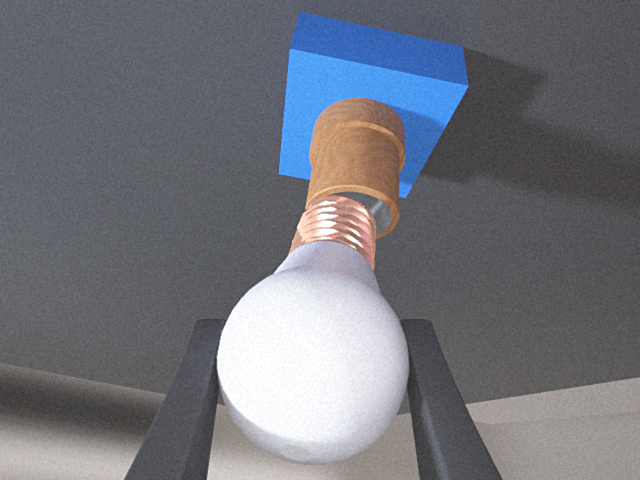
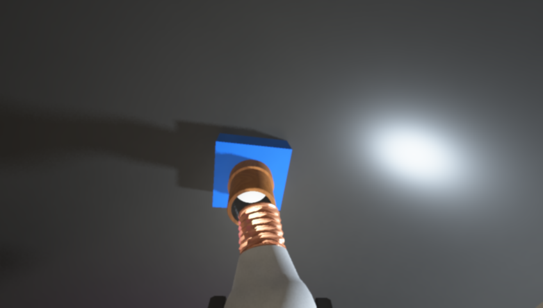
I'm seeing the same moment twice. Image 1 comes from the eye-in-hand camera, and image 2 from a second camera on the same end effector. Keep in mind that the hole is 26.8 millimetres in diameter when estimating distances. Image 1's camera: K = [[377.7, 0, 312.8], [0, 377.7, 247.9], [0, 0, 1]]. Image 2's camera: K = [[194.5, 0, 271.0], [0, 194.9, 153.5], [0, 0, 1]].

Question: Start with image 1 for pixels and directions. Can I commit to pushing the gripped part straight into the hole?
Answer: No. Tilt the gripped part's back end 2° to the right and 20° away from the viewer, pivoting on its leading end. Shift the gripped part 4.3 mm to the right. Then push it straight in.
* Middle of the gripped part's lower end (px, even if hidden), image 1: [337, 226]
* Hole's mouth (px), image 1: [351, 217]
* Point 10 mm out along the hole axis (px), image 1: [349, 241]
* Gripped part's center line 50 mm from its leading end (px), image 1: [315, 346]
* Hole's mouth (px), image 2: [251, 209]
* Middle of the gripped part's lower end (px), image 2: [258, 212]
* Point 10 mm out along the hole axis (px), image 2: [252, 219]
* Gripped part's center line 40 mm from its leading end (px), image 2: [266, 286]
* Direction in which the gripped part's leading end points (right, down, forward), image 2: [-0.14, -0.67, 0.73]
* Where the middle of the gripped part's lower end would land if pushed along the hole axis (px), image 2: [258, 208]
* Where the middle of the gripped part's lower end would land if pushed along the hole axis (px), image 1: [338, 216]
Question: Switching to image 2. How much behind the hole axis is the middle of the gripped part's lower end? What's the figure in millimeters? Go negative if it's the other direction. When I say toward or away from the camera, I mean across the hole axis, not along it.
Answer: -0.1
